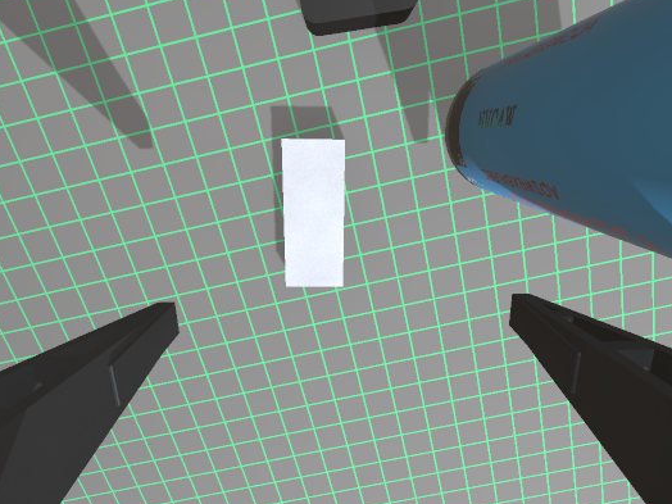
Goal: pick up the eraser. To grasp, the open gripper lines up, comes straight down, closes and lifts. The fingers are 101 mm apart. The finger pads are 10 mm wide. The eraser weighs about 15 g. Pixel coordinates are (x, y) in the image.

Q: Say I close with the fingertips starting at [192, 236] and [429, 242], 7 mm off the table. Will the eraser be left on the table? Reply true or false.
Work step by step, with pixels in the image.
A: Way in: clear.
The fingers overlap it by 6 mm from their tips.
Width at the pads: 23 mm
Once gripped, the pads press on it head-on.
Weight: about 15 g
Center of mass: [315, 213], 11 mm horizontally from the middle of where it's gripped
The pads can hold that.
Answer: false
